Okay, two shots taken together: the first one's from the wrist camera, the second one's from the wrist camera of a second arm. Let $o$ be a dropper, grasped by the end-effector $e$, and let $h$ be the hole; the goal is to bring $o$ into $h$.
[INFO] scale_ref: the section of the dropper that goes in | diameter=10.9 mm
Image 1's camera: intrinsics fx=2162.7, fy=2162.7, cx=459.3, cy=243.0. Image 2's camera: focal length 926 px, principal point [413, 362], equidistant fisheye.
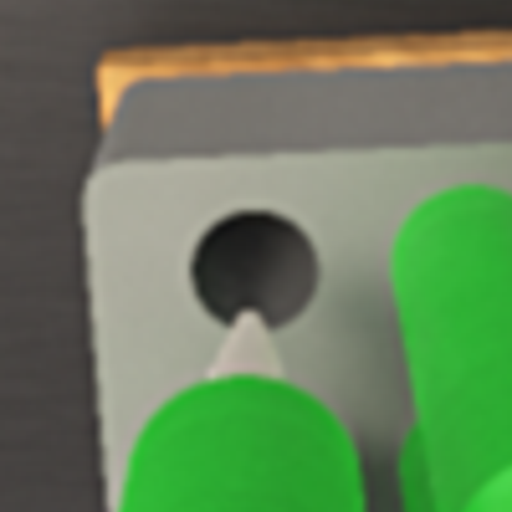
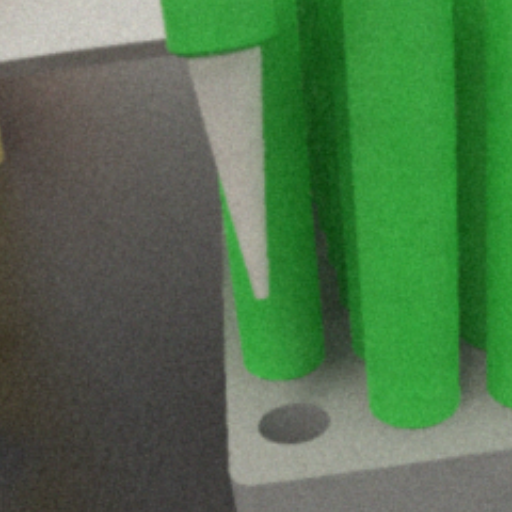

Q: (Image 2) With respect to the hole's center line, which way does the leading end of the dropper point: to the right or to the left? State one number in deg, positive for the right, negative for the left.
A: 2
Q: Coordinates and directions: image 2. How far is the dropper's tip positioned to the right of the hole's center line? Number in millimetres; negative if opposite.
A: -3
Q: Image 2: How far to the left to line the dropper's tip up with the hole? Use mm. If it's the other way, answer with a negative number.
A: -3
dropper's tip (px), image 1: [249, 324]
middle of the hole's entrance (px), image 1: [254, 271]
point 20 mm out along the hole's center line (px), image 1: [253, 335]
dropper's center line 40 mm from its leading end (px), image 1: [243, 481]
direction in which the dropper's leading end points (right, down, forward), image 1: [-0.08, -0.23, 0.97]
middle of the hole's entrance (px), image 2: [294, 423]
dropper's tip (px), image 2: [262, 295]
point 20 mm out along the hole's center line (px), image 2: [281, 320]
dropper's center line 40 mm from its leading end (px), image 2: [222, 46]
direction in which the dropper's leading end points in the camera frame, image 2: [0.08, 0.85, 0.52]
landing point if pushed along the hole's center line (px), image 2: [279, 425]
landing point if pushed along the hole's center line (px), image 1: [252, 245]
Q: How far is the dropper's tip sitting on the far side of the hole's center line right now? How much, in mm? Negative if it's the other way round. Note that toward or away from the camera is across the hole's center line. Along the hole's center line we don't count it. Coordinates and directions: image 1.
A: -3
